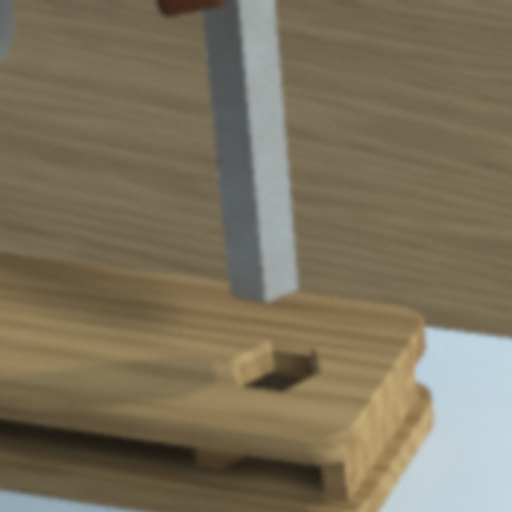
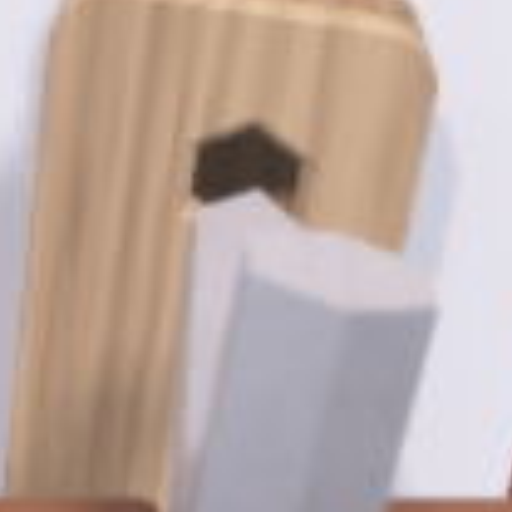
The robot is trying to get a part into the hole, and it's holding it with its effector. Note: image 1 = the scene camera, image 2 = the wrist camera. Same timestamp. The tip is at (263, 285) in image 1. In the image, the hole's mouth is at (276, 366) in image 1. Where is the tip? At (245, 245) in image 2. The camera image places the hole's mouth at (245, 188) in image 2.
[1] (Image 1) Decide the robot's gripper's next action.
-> Swing the part's rear end 3° to the left, pivoting on its tip. Roll it 3° anticlockwise, as seen from its rear end. Then push it straight in.
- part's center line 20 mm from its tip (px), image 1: (249, 134)
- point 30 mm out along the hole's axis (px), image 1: (244, 142)
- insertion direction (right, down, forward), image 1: [0.05, 0.76, 0.64]
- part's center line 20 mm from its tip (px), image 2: (246, 355)
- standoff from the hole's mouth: 11 mm
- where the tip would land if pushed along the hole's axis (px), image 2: (245, 190)
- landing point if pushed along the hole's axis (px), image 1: (274, 365)
